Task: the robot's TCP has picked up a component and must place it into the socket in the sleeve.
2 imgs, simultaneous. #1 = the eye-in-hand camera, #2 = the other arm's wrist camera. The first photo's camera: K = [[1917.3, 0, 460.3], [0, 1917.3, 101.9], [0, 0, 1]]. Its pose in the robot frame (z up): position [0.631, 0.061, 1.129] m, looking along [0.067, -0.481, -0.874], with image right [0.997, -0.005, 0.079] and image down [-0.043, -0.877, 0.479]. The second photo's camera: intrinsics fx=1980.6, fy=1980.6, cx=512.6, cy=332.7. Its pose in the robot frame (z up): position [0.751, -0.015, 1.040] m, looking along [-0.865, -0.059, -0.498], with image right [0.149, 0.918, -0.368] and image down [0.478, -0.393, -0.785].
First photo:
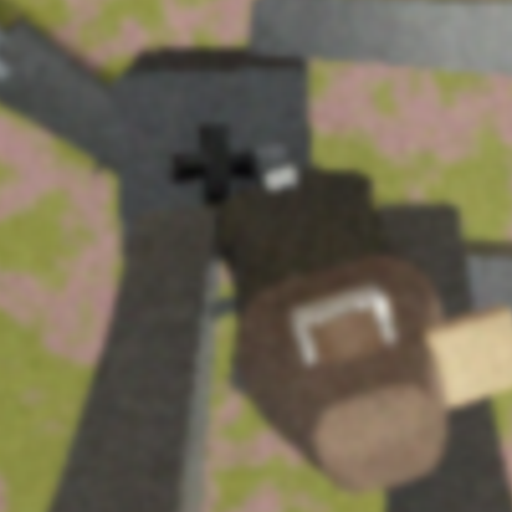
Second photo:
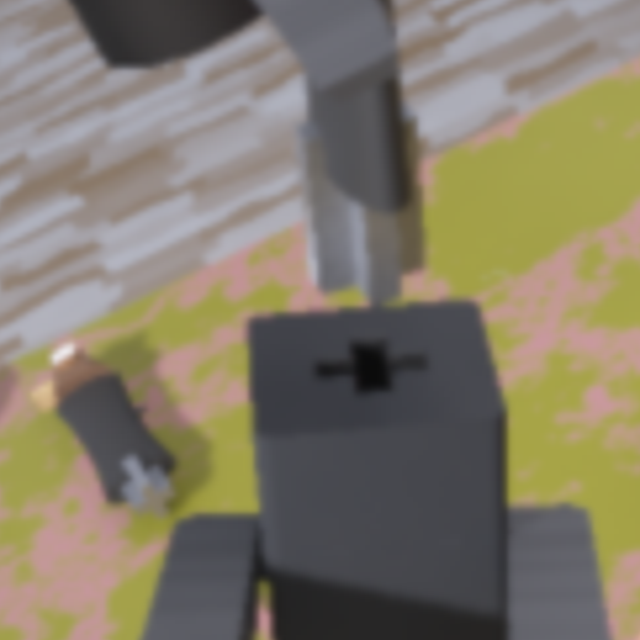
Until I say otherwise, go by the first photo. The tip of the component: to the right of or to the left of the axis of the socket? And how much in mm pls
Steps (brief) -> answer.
Tip at (280, 186), socket at (213, 166)
Gap along the axis ≈ 11.1 mm
Pushed straight in, it lands at (282, 166)
Its miss has a component of 68.4 px right
Scale that way ≈ 10.3 px/mm
Offset = 68.4 / 10.3 = 6.6 mm
Final answer: 6.6 mm right
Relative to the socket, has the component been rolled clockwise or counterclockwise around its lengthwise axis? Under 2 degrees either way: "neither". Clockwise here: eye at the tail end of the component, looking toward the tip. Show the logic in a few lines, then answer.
Across its tip, its midline runs from (240, 198) to (320, 174)
Matched to the socket, that would run from (238, 188) to (321, 183)
So it's rolled about 14° counterclockwise
Final answer: Counterclockwise
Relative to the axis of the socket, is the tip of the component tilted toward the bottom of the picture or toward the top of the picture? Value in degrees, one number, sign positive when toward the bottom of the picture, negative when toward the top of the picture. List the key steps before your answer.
Tip at (280, 186)
50 mm back along its center line: (338, 334)
If it were straight, that would be at (266, 319)
The difference has a component of 16.8 px toward the bottom of the picture
At about 14.68 px/mm, that's 16.8 / 14.68 = 1.1 mm
Its tail end leans asin(1.1 / 50) = 1° that way, so its tip points toward the top of the picture
Final answer: -1
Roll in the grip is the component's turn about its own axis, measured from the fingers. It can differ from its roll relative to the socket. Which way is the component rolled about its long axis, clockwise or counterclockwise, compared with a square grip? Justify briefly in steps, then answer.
Across its tip, its midline runs from (240, 198) to (320, 174)
Square in the fingers, that would run from (238, 188) to (321, 183)
So it's rolled about 14° counterclockwise
Final answer: Counterclockwise
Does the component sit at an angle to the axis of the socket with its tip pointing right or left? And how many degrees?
5 degrees left
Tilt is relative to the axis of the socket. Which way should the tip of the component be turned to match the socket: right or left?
Right
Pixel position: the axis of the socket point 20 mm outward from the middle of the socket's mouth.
(201, 205)
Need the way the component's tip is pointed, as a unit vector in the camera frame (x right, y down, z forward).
[-0.17, -0.15, 0.97]
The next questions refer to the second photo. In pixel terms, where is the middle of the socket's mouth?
(371, 363)
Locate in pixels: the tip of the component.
(368, 275)
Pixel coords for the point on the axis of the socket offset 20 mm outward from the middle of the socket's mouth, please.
(357, 123)
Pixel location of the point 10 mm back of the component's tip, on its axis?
(358, 152)
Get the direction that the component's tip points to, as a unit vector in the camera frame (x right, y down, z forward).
[0.03, 0.82, 0.57]
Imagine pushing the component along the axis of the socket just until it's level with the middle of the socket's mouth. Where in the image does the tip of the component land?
(376, 408)
